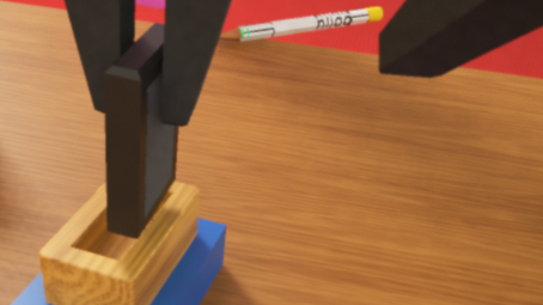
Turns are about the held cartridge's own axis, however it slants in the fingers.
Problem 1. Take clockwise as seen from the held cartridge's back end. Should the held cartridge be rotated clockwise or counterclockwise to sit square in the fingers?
Counterclockwise
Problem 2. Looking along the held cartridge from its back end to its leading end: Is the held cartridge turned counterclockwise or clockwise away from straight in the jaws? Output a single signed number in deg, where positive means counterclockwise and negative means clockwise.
-6.4
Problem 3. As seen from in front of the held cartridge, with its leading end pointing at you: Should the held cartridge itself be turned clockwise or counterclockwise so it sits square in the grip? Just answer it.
Clockwise
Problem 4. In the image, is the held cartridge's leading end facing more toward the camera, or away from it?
Away
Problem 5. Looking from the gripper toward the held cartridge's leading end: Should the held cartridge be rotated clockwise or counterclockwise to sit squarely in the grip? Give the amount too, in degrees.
6.4° counterclockwise
